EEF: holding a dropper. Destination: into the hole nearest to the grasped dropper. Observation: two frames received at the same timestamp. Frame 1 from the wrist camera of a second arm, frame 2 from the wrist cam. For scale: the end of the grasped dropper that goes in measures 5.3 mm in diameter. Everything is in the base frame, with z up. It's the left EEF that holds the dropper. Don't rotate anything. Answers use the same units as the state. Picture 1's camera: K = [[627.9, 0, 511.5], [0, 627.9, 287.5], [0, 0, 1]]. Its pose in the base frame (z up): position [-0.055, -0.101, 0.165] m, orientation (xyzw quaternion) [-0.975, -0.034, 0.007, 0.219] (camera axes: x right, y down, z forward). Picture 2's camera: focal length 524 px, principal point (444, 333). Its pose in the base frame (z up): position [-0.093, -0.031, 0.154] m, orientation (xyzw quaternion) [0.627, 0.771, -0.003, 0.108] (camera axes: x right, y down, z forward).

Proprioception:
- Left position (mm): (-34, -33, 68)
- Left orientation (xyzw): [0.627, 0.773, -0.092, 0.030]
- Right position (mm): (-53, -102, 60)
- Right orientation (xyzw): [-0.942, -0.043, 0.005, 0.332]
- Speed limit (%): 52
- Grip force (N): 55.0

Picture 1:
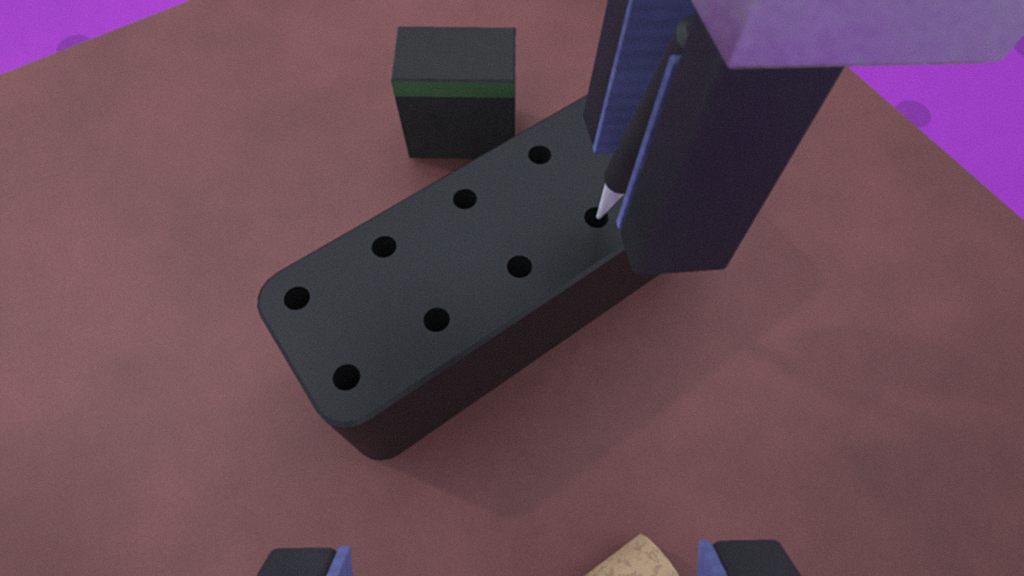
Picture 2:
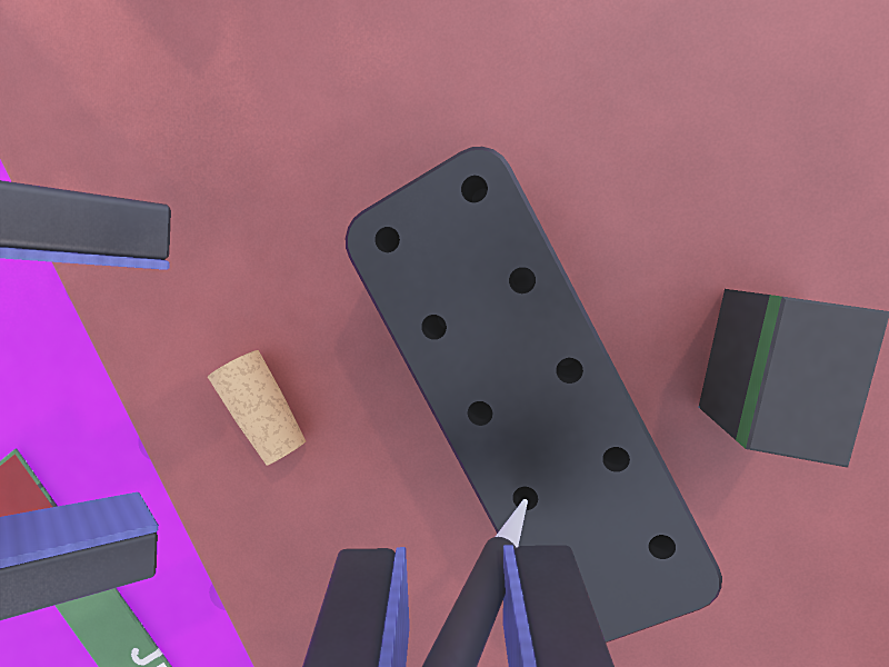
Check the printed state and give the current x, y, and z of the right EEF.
(-53, -102, 60)
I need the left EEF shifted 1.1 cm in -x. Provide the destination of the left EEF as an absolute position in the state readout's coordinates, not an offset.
(-45, -33, 68)
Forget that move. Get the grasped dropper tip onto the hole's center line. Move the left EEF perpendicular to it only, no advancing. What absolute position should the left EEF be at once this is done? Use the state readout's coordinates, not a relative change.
(-35, -33, 68)
